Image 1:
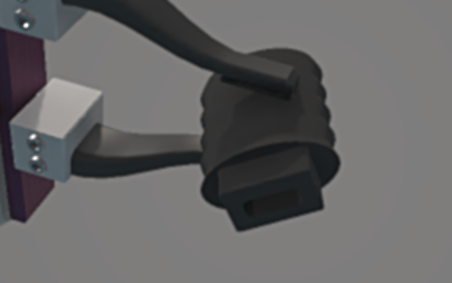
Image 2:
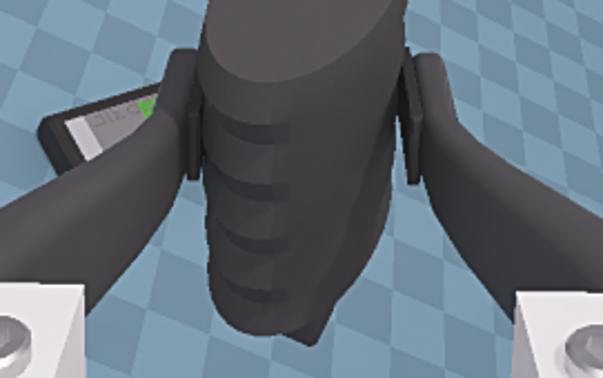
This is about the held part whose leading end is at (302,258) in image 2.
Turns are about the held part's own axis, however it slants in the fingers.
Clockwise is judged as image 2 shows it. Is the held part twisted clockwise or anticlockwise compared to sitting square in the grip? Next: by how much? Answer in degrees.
24 degrees clockwise
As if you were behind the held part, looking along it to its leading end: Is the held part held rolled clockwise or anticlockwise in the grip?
Clockwise
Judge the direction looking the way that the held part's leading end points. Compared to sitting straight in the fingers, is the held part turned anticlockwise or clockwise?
Clockwise
